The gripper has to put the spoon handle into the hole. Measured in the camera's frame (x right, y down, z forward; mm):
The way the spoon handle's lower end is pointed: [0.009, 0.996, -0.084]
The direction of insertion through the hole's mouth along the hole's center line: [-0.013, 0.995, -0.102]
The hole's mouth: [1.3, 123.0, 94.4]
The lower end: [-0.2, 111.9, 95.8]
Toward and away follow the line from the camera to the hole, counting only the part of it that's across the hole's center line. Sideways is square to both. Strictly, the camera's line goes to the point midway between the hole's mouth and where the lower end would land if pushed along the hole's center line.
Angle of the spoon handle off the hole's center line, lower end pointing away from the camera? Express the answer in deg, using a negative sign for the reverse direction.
+1

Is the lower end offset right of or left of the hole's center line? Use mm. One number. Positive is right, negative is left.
-1.6

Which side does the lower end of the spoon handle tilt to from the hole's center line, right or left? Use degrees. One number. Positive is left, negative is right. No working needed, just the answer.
-1
